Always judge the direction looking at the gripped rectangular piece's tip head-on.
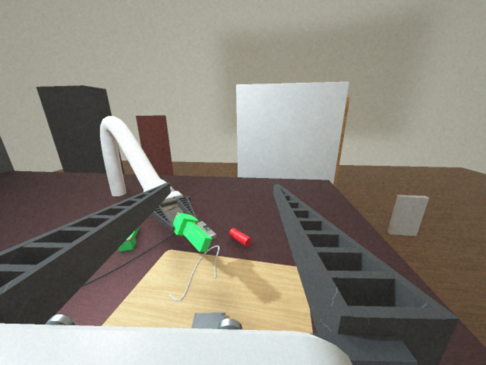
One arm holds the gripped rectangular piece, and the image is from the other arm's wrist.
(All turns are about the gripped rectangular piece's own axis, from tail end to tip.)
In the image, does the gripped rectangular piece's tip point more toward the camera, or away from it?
toward
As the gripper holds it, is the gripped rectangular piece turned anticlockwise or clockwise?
clockwise
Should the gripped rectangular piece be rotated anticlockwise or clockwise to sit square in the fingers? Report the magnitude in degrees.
anticlockwise, 29 degrees
